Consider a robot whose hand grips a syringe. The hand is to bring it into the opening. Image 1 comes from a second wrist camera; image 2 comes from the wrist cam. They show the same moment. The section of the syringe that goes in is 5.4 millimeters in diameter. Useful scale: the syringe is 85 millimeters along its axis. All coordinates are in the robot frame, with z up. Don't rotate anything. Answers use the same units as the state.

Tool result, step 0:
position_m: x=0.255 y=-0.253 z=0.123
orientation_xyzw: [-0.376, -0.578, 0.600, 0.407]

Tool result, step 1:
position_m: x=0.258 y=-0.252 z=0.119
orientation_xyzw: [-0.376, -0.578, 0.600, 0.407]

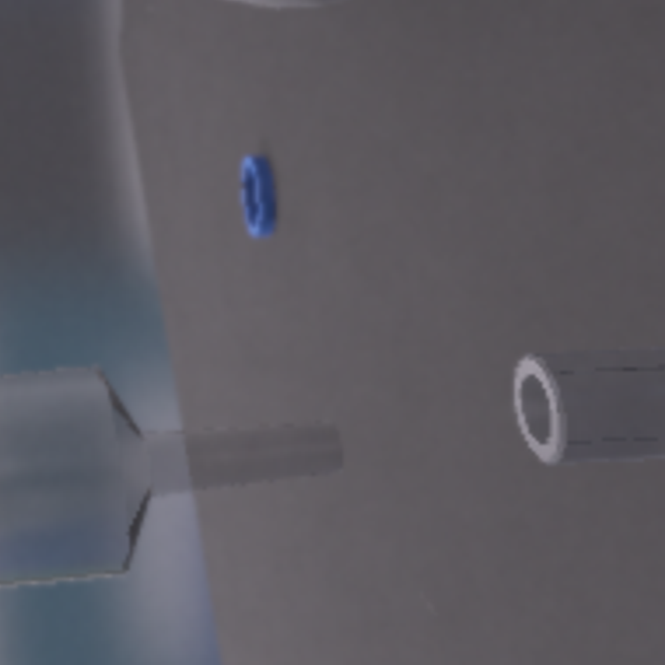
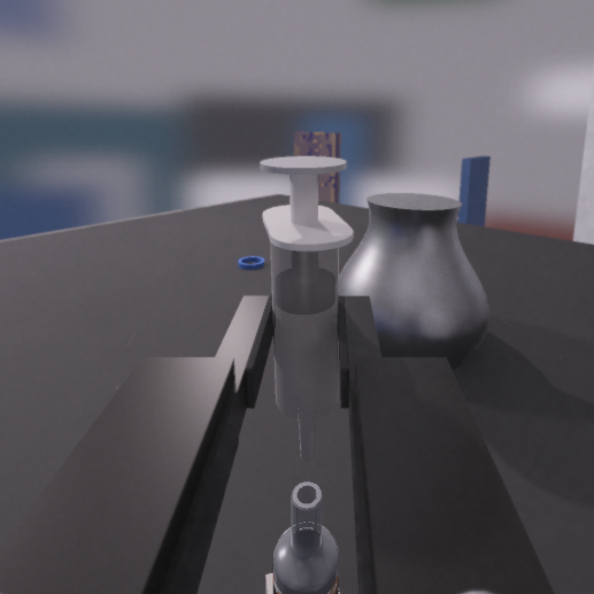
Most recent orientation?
[-0.376, -0.578, 0.600, 0.407]

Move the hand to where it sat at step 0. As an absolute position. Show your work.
Now at x=0.258 y=-0.252 z=0.119
Move by x=-0.003 y=-0.001 z=0.004
x: 0.258 - 0.003 = 0.255
y: -0.252 - 0.001 = -0.253
z: 0.119 + 0.004 = 0.123
Answer: x=0.255 y=-0.253 z=0.123

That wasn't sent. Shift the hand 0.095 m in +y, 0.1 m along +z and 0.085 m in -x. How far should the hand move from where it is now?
x=-0.085 y=0.095 z=0.100

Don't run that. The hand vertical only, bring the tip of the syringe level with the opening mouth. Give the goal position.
x=0.258 y=-0.252 z=0.100
